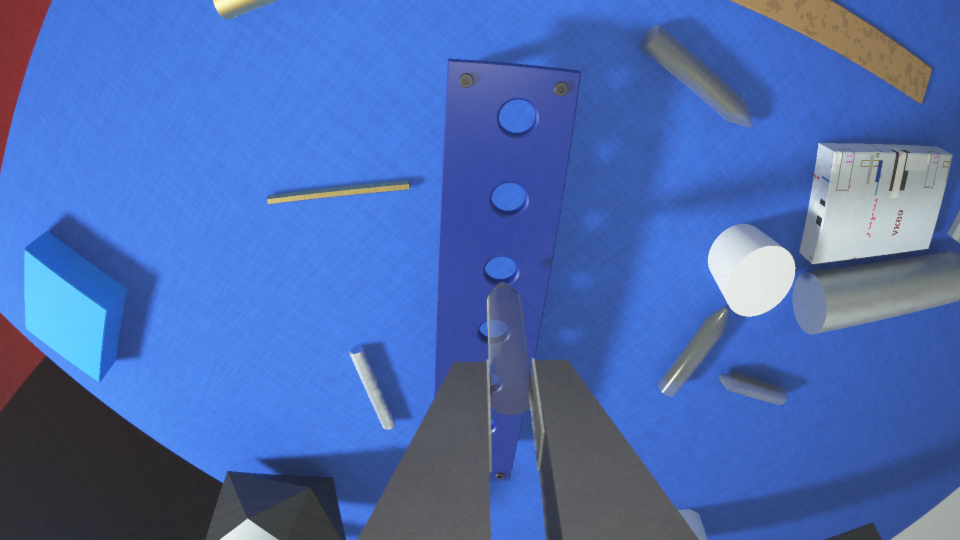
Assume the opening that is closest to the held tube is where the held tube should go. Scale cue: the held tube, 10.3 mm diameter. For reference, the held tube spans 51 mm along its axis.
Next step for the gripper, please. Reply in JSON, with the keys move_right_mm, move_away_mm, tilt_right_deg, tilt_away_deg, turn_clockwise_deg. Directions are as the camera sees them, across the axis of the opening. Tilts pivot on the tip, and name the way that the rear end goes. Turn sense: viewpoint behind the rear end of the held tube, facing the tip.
{"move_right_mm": -0.1, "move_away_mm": -0.1, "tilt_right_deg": 0, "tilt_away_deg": 0, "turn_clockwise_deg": 0}
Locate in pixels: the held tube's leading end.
(502, 285)
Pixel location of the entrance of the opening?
(501, 272)
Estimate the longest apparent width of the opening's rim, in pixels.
33 px
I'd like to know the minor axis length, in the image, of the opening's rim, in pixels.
28 px
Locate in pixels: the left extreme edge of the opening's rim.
(484, 273)
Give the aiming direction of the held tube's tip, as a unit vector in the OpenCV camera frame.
[-0.01, -0.51, 0.86]
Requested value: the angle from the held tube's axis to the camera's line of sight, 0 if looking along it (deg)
33 degrees
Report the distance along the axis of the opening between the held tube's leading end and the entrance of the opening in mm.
7.9 mm
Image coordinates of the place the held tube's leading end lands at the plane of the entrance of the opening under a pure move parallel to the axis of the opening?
(501, 272)
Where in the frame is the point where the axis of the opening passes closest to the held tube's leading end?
(502, 284)
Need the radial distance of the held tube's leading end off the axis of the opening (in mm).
0.2 mm
